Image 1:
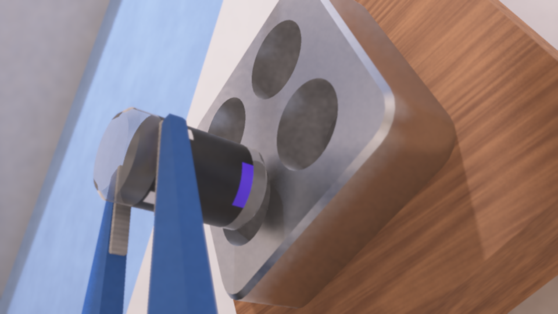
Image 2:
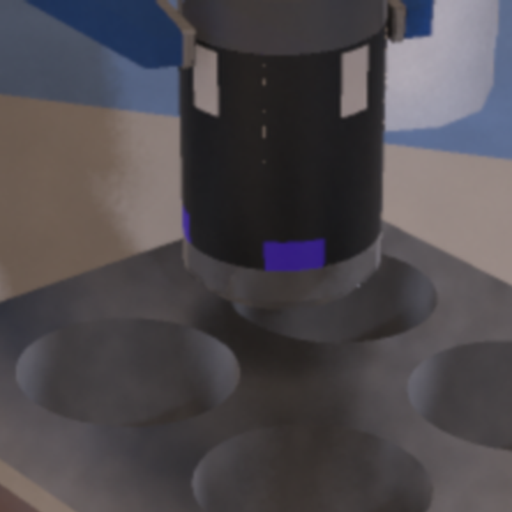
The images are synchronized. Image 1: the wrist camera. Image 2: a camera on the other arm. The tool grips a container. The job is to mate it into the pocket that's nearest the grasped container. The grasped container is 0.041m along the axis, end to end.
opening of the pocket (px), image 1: (244, 202)
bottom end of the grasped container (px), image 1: (245, 190)
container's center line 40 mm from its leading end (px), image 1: (113, 151)
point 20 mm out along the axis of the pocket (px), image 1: (184, 187)
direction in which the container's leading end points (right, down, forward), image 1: [0.78, 0.27, 0.57]
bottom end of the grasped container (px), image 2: (282, 270)
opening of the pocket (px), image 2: (332, 292)
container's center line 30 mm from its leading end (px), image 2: (282, 36)
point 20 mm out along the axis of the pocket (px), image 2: (340, 142)
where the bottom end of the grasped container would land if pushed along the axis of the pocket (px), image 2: (280, 300)
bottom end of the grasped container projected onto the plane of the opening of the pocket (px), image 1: (257, 193)
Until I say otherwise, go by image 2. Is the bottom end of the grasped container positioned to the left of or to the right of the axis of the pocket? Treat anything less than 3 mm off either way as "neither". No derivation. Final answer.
left
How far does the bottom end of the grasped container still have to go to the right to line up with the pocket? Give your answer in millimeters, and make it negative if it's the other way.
6
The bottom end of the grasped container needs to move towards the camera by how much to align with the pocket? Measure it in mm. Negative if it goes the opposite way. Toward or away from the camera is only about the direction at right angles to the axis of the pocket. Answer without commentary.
-3
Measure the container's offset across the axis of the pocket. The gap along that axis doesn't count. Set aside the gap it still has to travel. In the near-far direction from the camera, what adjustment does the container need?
Move it farther from the camera.
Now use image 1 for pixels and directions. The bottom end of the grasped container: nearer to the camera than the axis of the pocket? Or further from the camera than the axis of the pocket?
nearer
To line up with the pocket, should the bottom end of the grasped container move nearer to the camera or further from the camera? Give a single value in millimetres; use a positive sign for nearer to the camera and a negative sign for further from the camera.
-6
